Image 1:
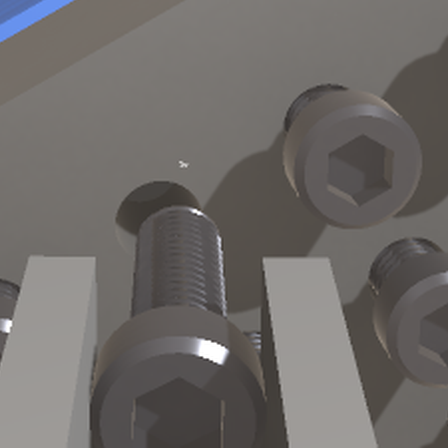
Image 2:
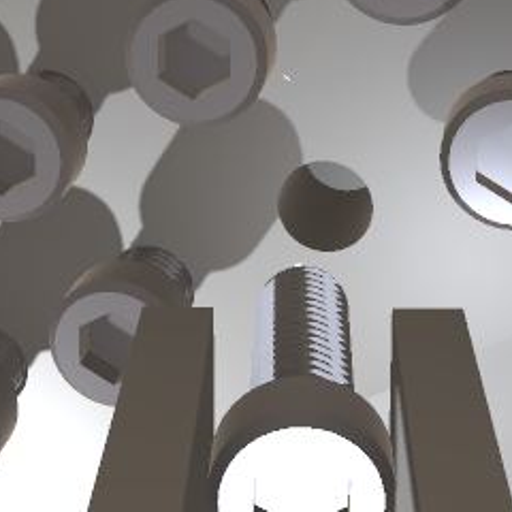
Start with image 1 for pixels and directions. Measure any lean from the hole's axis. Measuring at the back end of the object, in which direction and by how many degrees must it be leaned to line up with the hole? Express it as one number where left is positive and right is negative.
-8°
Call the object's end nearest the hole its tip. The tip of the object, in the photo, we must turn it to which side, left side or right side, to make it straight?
left
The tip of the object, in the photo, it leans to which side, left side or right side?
right
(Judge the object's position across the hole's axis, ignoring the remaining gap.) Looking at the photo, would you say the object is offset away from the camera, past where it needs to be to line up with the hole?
No
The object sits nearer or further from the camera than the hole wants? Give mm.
Nearer, 3 mm.
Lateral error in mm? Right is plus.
1 mm
